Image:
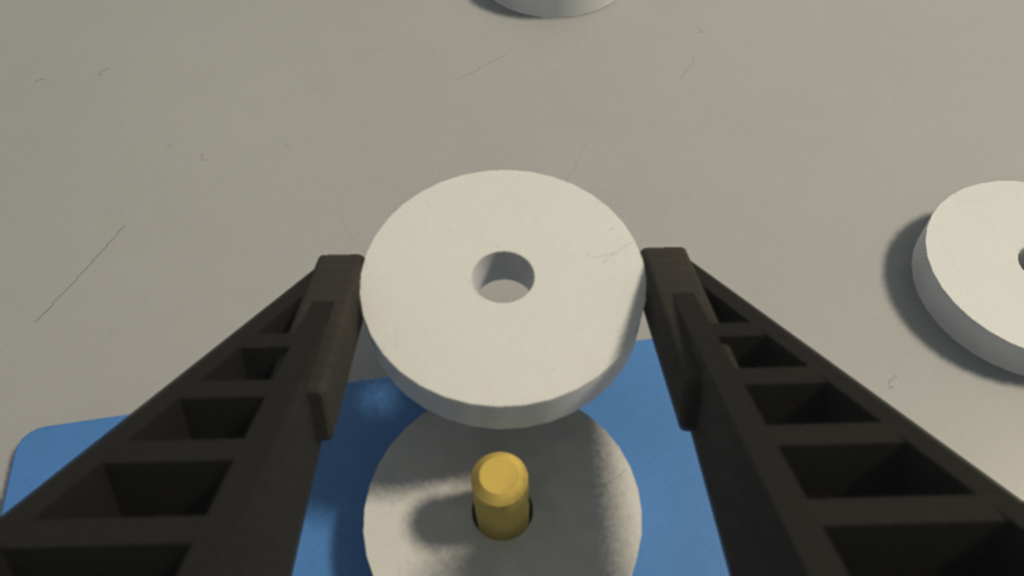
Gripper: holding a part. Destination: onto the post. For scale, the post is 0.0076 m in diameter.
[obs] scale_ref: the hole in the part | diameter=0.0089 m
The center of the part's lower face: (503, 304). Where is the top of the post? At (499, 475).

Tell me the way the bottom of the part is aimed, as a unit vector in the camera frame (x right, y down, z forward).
[0.00, 0.56, 0.83]
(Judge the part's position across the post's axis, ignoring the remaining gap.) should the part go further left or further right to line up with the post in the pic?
further left
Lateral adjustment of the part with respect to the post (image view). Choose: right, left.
Left
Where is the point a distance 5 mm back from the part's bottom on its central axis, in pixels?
(503, 285)
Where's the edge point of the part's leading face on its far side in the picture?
(495, 200)
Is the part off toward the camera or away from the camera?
away from the camera
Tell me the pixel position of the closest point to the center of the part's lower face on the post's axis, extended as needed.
(498, 467)
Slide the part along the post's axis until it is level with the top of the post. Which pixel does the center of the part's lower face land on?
(504, 313)
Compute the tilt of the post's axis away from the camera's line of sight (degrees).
23
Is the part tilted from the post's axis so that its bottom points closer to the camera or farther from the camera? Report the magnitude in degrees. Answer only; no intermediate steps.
2° farther
